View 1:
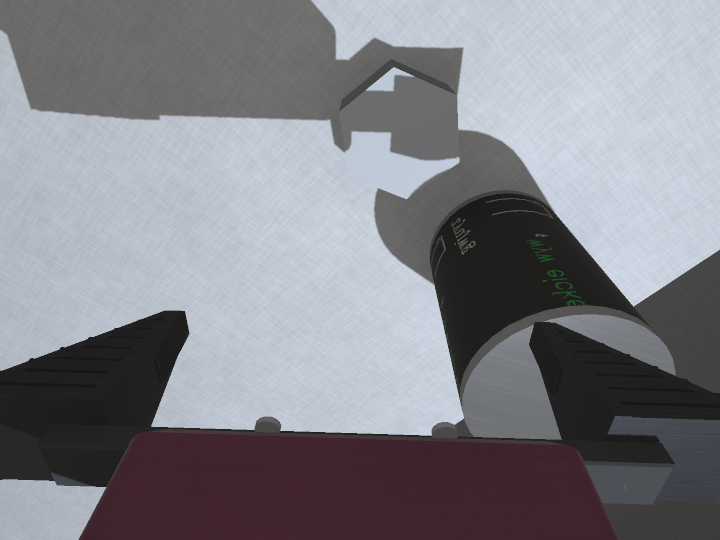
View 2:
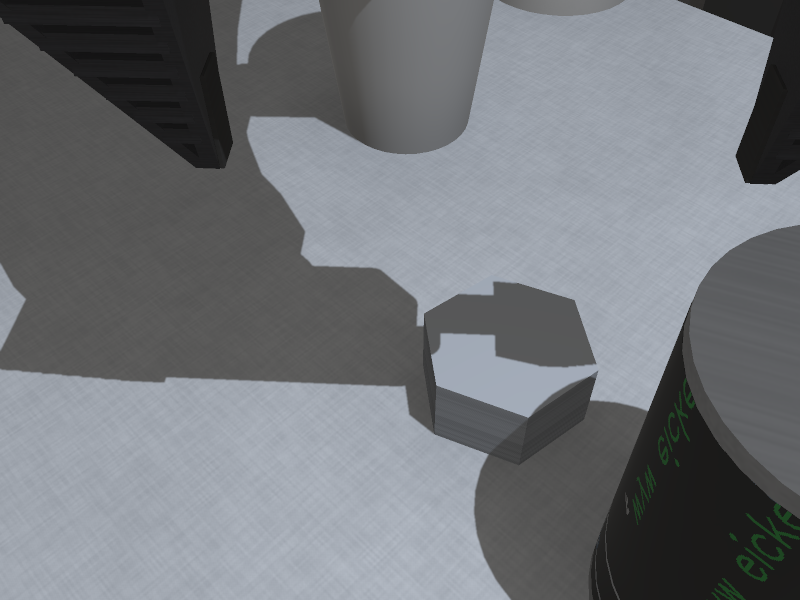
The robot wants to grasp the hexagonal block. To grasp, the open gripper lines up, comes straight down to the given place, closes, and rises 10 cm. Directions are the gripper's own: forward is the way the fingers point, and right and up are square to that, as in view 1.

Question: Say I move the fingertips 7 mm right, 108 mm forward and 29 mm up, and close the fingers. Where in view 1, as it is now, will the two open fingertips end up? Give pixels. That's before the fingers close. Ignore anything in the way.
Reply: (270, 132) and (490, 139)

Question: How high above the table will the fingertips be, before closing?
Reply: 14 mm

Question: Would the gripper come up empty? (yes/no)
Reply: no

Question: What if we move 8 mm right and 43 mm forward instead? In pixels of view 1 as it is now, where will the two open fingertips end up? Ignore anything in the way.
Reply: (245, 254) and (517, 262)

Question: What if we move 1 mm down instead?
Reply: (188, 325) and (530, 336)

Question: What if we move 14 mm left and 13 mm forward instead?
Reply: (156, 296) and (475, 306)

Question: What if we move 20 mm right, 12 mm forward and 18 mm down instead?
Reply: (268, 344) and (570, 354)

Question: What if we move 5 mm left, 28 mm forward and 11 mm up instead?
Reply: (196, 245) and (499, 254)

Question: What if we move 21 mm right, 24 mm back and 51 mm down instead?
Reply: (257, 504) and (589, 515)

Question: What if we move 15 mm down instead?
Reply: (195, 360) and (521, 370)

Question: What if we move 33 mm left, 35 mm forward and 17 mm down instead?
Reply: (139, 299) and (408, 307)
